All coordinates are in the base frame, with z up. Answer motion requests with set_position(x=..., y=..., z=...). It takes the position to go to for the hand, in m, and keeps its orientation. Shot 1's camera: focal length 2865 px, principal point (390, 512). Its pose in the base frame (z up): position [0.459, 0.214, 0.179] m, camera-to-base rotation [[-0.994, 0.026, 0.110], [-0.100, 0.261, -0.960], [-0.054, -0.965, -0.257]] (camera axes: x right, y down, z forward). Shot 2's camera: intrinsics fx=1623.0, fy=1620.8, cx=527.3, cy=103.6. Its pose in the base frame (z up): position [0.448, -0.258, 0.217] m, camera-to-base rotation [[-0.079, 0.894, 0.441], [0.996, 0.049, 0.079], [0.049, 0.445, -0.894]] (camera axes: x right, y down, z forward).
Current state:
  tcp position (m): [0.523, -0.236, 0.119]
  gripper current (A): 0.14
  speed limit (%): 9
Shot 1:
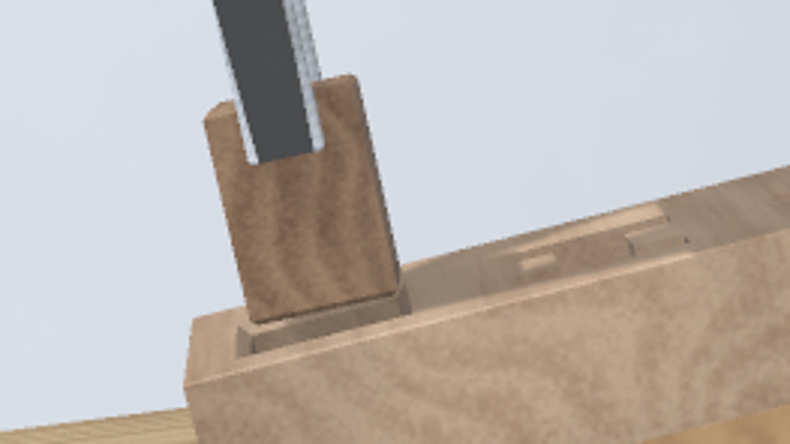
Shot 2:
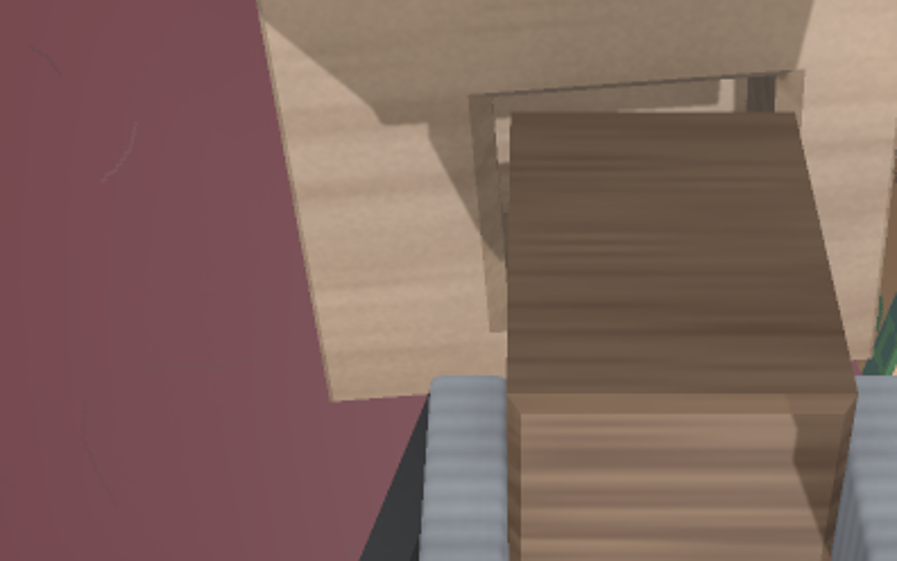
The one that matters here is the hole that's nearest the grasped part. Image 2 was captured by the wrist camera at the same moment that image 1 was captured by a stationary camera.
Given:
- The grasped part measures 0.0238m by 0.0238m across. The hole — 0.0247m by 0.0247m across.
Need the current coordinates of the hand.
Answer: [0.523, -0.236, 0.119]
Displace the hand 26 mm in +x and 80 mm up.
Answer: set_position(x=0.549, y=-0.236, z=0.199)
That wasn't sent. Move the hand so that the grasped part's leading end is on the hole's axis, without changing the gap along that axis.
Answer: set_position(x=0.525, y=-0.236, z=0.119)
